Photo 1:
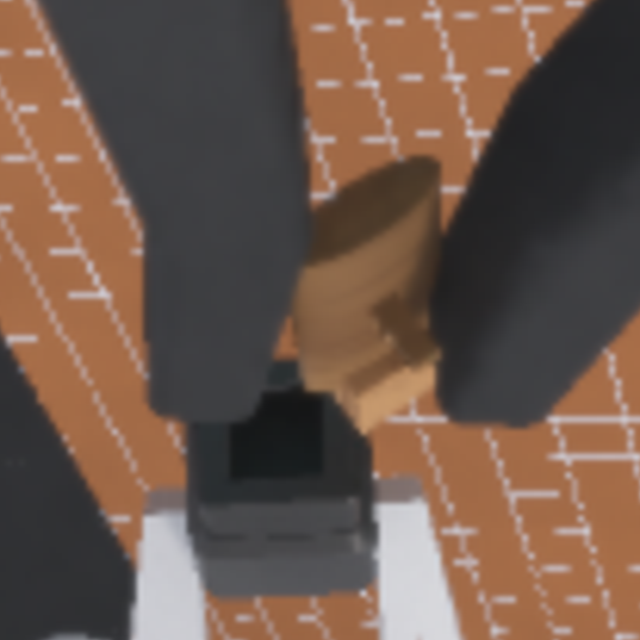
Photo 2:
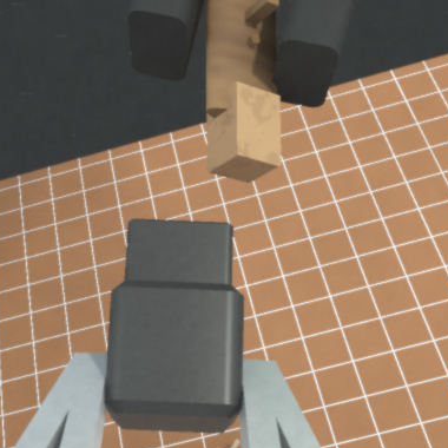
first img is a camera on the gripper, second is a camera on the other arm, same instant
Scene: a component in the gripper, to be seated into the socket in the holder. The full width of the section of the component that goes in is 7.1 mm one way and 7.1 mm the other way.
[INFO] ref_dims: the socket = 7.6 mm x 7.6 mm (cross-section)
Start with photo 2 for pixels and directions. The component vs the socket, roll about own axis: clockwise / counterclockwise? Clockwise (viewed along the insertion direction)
Counterclockwise
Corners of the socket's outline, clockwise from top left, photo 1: (224, 389), (317, 384), (324, 473), (228, 478)
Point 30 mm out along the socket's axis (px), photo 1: (255, 288)
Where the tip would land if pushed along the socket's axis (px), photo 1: (373, 418)
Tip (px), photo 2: (243, 169)
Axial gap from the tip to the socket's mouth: 10.6 mm
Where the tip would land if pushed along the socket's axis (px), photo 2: (242, 243)
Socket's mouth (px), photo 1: (273, 430)
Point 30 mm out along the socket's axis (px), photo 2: (188, 37)
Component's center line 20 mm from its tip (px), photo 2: (242, 33)
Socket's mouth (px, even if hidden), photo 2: (180, 239)
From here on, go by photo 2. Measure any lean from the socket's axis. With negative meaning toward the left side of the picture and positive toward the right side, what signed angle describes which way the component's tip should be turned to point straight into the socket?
-2°
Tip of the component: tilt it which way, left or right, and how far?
2° to the left
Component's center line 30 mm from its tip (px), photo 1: (361, 234)
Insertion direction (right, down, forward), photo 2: [-0.04, 0.97, -0.25]
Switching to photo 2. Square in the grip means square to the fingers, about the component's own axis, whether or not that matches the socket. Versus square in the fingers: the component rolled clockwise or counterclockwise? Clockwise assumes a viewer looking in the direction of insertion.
Counterclockwise
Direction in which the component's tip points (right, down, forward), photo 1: [0.21, 0.34, 0.92]
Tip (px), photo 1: (374, 372)
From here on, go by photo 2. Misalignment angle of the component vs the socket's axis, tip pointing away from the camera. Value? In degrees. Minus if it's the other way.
4
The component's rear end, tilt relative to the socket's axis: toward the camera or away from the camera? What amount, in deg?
Toward, 4°
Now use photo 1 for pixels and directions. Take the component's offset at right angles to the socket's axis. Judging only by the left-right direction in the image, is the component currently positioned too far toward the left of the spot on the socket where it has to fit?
No
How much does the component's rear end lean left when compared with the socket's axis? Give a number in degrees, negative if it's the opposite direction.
2
